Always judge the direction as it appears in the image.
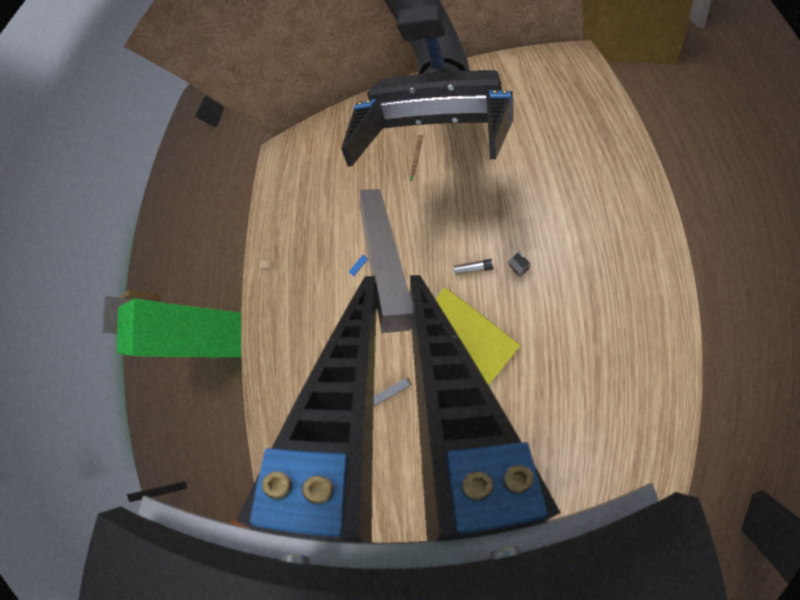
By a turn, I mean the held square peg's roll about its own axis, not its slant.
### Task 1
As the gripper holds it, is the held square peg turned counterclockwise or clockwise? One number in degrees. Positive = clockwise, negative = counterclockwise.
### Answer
+6
